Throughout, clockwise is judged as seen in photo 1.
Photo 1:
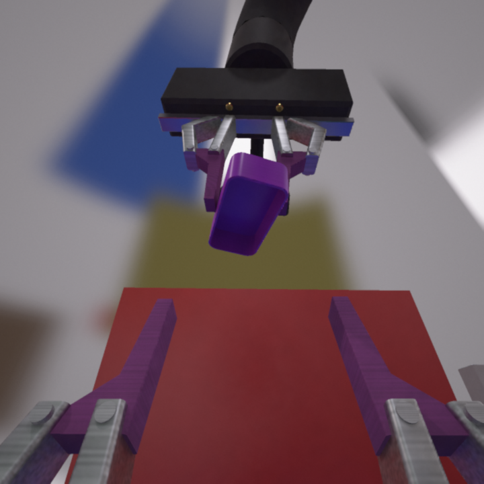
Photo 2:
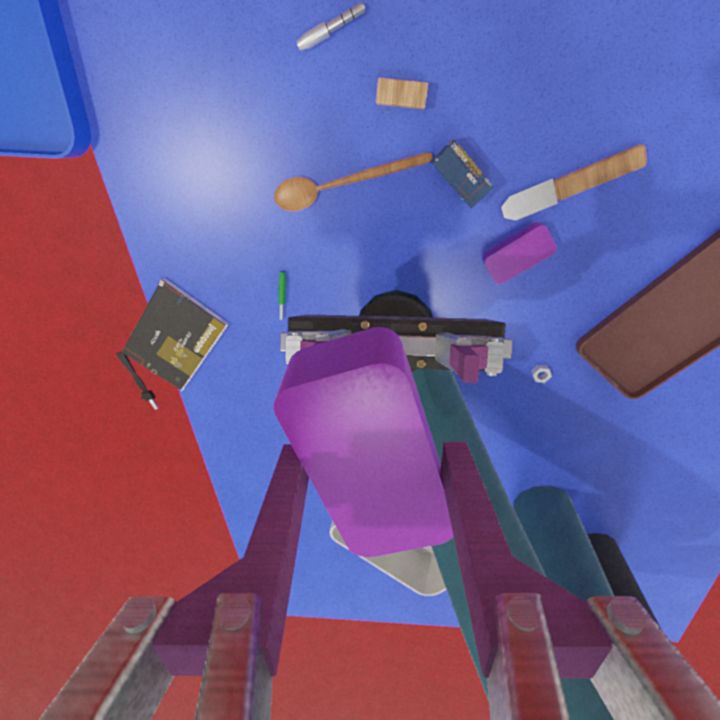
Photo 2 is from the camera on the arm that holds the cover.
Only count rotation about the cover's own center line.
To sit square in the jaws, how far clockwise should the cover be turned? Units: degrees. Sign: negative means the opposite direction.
-16.7
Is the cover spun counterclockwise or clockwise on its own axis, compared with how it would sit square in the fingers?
clockwise
